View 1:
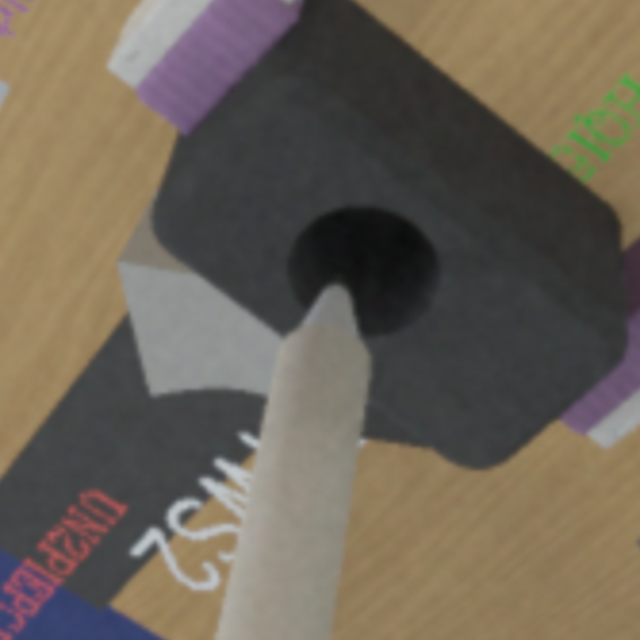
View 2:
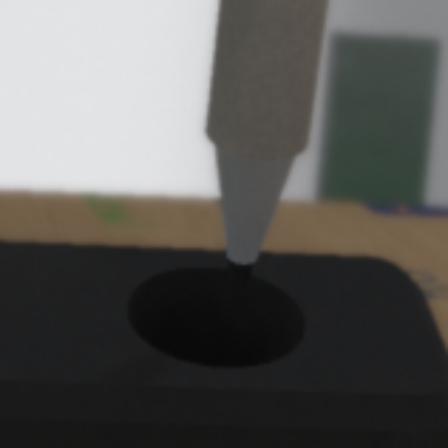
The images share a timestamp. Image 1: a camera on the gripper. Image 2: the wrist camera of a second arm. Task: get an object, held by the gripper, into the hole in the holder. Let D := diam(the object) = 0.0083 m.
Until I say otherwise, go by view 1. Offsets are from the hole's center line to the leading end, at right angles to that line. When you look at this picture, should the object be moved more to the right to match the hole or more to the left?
right
